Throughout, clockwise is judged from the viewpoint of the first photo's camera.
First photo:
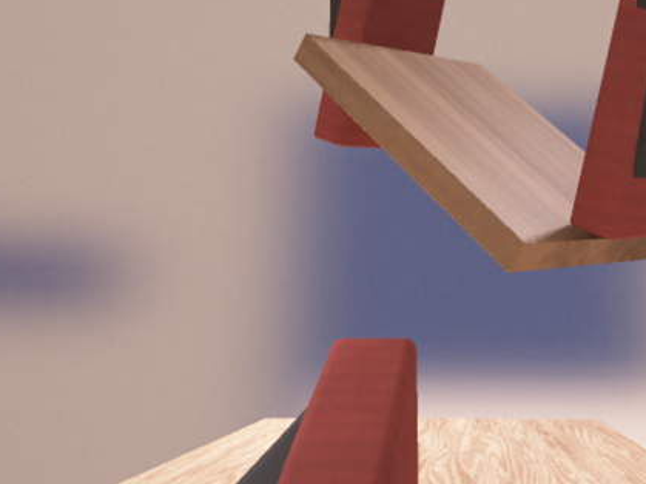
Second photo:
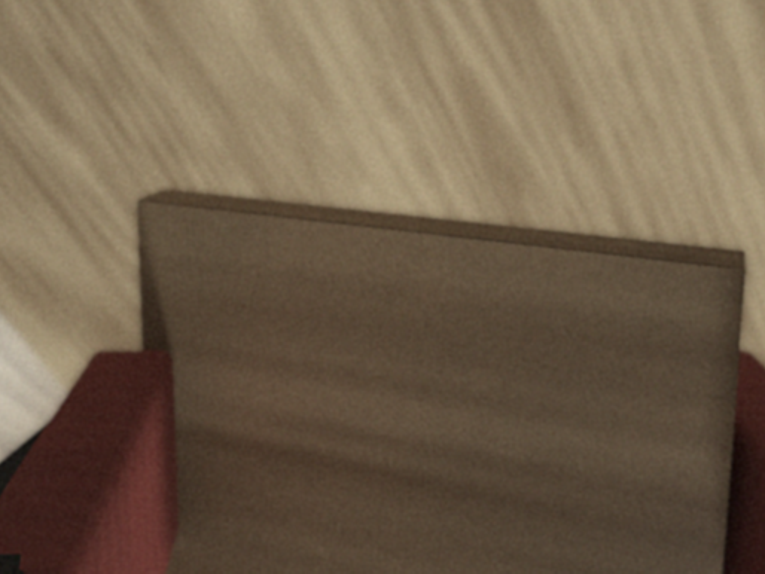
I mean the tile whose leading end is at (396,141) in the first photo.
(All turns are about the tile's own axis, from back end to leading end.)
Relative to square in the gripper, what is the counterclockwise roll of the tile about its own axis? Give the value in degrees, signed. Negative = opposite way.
-21

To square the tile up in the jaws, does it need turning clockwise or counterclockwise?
Counterclockwise
